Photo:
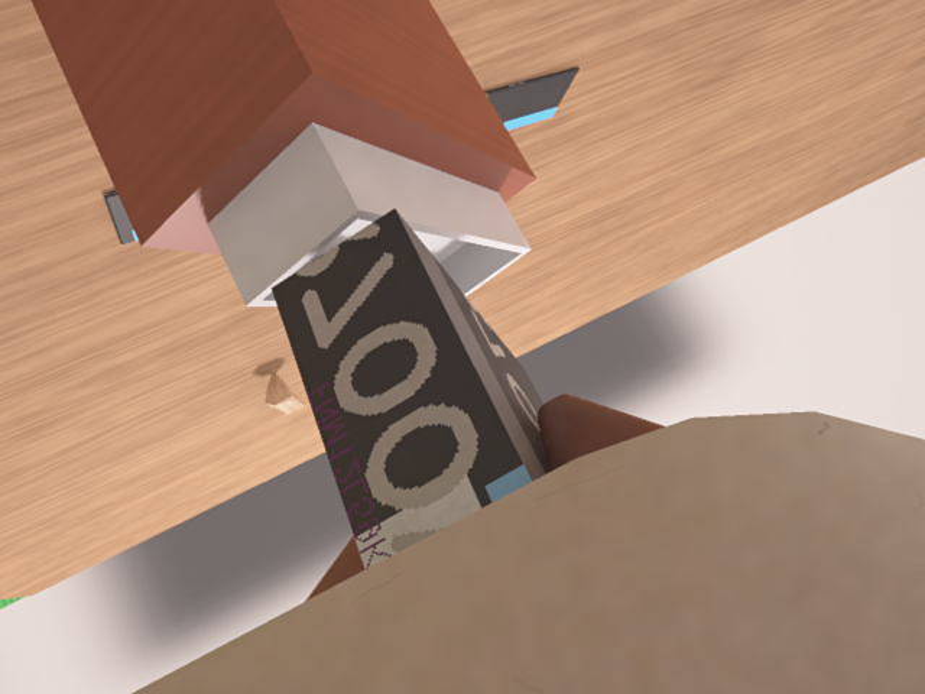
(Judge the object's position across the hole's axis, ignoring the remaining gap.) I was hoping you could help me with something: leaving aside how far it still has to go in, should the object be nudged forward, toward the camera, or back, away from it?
back
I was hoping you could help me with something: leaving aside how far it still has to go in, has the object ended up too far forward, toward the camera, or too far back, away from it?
forward
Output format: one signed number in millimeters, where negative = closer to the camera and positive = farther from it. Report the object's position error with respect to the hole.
-8
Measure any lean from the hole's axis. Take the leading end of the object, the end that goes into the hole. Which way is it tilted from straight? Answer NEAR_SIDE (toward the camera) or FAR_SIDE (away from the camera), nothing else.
FAR_SIDE
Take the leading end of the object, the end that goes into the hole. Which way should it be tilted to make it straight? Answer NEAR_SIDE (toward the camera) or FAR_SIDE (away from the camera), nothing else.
NEAR_SIDE
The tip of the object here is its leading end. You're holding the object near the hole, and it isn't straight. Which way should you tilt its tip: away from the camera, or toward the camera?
toward
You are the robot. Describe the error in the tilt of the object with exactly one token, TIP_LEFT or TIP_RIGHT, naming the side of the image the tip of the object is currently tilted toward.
TIP_RIGHT
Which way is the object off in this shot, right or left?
It's off to the left.
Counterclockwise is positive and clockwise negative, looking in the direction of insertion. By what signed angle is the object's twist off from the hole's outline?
-17.0°
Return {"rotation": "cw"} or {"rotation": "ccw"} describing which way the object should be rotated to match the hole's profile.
{"rotation": "ccw"}
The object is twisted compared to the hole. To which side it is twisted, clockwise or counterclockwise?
Clockwise
